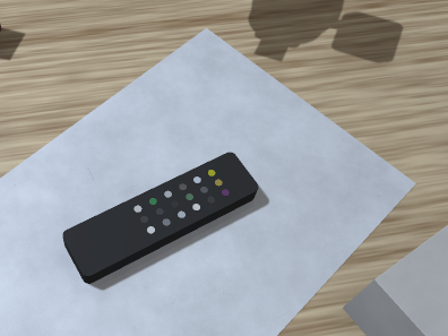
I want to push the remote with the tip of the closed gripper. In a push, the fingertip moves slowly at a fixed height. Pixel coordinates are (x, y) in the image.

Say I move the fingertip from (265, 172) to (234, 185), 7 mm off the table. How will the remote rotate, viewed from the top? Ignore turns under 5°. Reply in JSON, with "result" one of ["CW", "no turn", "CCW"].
{"result": "no turn"}
